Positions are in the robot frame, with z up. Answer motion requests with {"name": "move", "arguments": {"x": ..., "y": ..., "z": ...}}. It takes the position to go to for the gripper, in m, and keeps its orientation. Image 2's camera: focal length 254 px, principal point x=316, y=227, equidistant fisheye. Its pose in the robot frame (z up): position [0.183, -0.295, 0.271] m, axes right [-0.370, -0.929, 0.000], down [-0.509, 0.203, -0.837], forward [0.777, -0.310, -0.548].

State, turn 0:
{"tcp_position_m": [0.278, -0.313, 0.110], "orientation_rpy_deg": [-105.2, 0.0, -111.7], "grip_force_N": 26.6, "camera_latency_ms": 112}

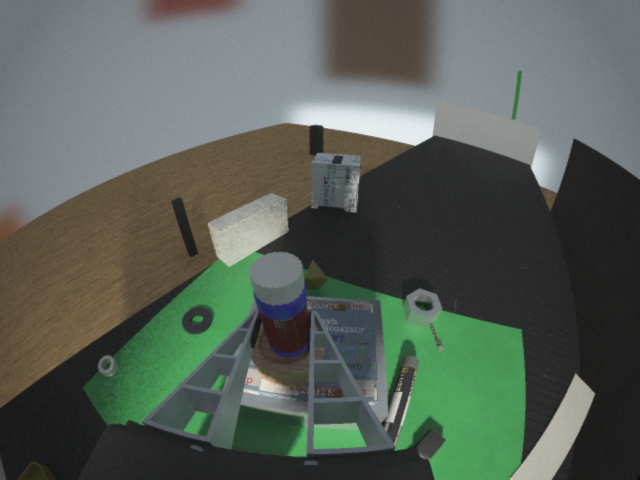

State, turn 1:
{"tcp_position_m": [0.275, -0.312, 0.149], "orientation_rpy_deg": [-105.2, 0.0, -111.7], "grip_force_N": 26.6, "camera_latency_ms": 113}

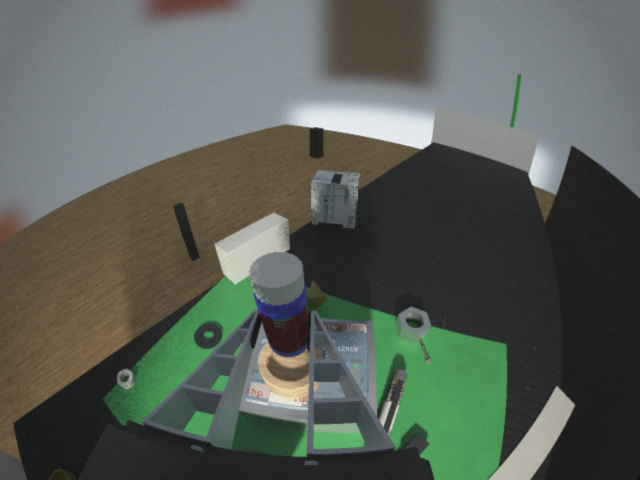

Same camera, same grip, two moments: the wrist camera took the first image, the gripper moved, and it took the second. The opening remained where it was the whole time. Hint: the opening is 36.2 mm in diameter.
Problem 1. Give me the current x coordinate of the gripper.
0.275 m
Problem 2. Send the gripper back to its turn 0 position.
{"name": "move", "arguments": {"x": 0.278, "y": -0.313, "z": 0.110}}
